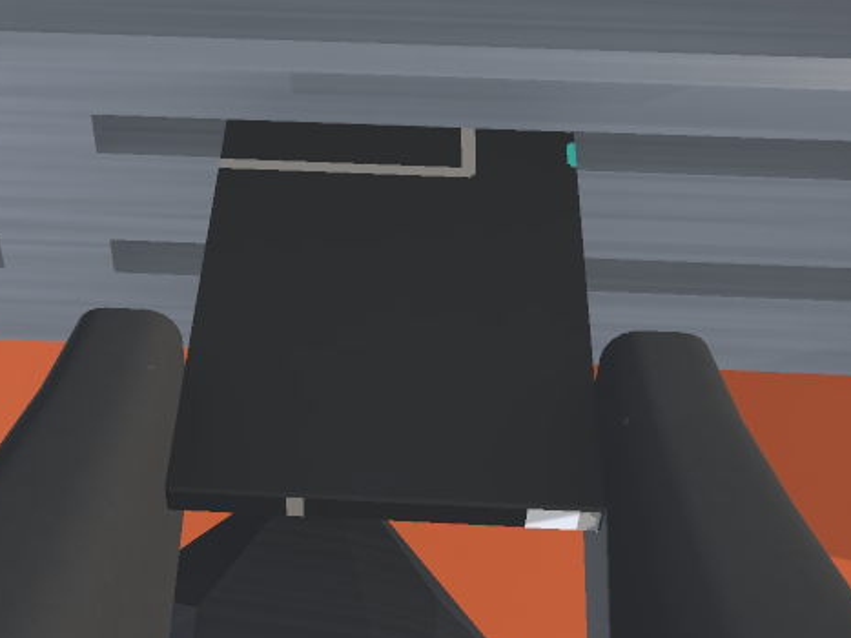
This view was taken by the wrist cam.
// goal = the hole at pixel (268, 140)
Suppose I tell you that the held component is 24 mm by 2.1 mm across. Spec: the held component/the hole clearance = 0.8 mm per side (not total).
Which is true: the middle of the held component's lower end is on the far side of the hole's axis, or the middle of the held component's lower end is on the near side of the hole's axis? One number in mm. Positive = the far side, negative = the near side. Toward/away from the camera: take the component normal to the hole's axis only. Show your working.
Leading end at (398, 135), hole at (268, 140)
Gap along the axis ≈ 2.3 mm
Pushed straight in, it lands at (399, 114)
Its miss has a component of 36.5 px to the near side
Scale that way ≈ 10.81 px/mm
Offset = 36.5 / 10.81 = 3.4 mm
=> -3.4
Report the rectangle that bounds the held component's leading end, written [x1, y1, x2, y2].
[227, 117, 573, 153]
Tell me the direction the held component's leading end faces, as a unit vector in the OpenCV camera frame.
[0.06, -0.72, 0.69]
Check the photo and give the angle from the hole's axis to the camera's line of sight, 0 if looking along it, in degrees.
40
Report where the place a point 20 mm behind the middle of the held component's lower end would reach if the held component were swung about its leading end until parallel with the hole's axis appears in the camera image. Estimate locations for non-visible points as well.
(390, 348)
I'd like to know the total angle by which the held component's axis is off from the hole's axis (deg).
0
